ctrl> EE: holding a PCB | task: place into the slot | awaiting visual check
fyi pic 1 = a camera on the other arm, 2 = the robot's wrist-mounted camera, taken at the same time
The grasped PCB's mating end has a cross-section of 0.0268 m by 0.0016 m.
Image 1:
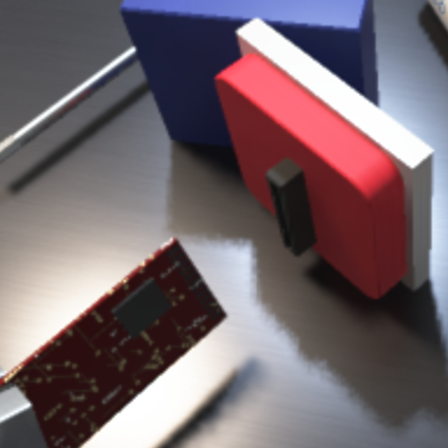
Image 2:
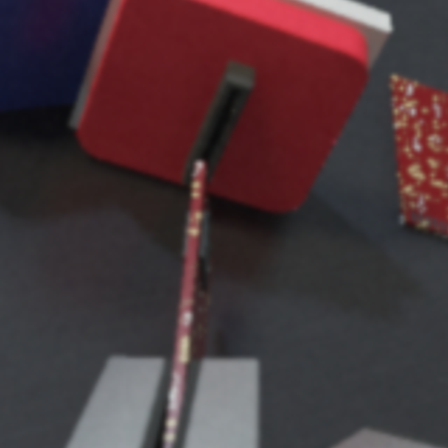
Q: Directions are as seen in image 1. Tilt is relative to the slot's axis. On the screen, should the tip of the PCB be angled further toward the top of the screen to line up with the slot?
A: No
